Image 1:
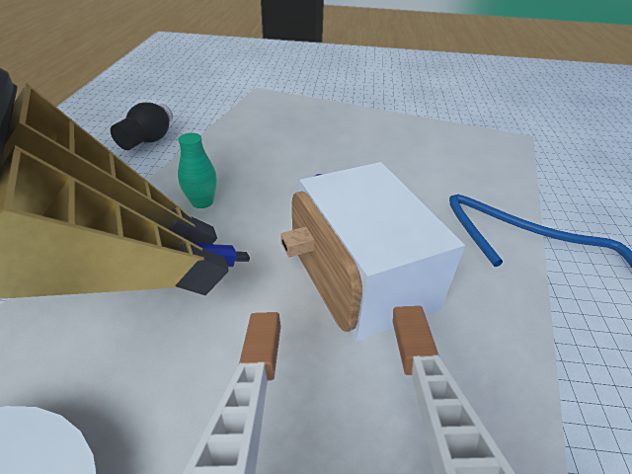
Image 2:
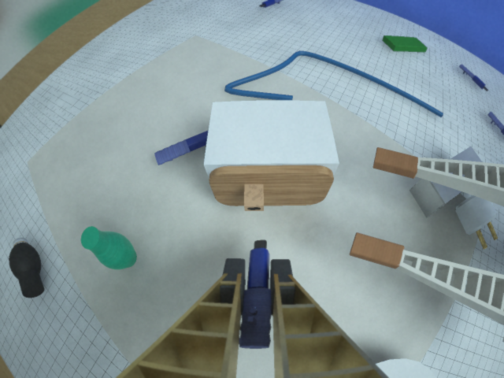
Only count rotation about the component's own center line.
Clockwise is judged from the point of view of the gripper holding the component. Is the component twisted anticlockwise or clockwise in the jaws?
Anticlockwise
